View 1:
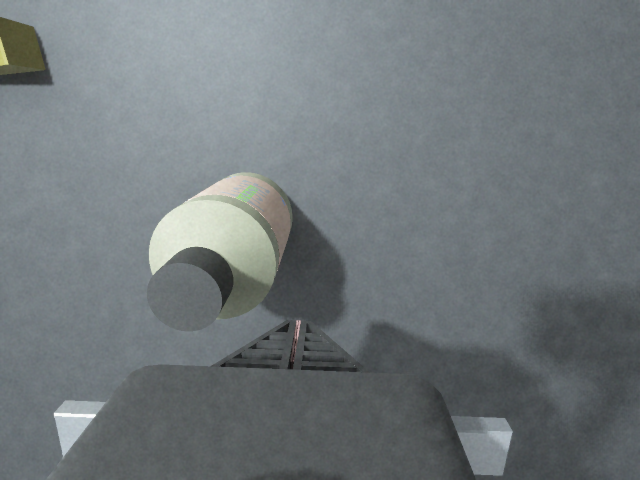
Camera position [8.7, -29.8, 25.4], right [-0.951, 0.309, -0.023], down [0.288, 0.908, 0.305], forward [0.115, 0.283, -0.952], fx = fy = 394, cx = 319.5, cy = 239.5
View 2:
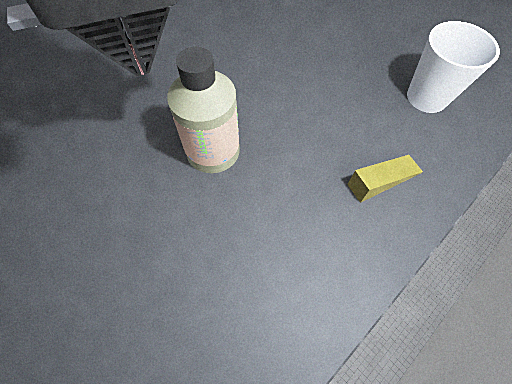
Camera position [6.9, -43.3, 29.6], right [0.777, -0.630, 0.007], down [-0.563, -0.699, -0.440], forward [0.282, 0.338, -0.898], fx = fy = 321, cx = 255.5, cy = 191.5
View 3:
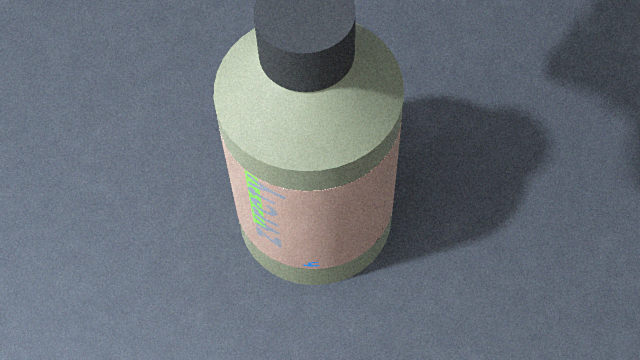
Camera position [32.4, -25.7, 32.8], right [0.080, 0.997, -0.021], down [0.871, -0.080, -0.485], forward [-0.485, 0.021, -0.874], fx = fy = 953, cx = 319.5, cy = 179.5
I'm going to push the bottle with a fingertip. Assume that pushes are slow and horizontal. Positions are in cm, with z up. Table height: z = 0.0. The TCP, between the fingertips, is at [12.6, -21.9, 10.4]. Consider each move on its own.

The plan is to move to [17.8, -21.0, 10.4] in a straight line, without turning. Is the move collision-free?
Yes.

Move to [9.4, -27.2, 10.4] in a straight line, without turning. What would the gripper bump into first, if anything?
Nothing

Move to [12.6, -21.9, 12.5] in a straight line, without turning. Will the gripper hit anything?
No.
